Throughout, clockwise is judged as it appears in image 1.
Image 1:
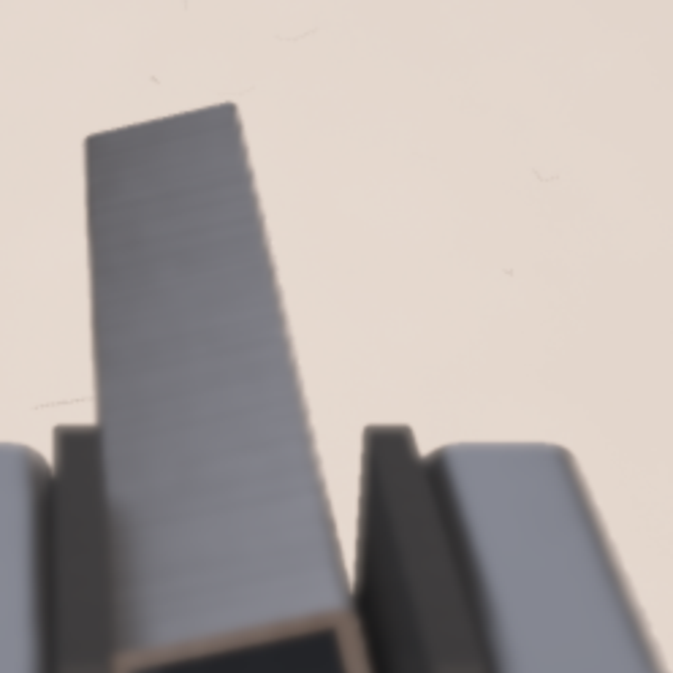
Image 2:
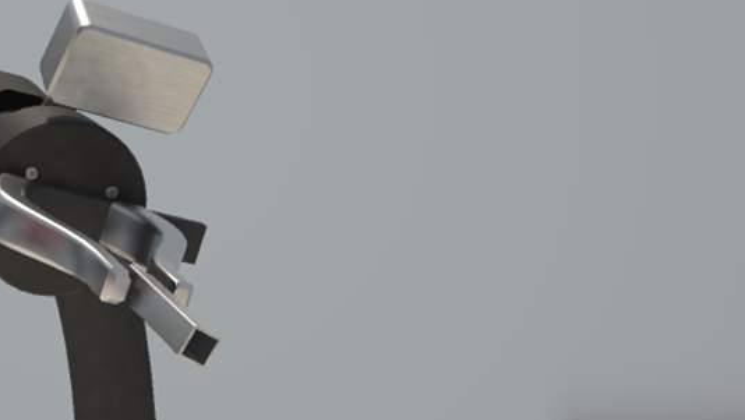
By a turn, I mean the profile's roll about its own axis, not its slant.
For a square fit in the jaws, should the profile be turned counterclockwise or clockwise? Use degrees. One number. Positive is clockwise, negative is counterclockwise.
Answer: +14.5
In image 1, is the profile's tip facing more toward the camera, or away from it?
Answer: away
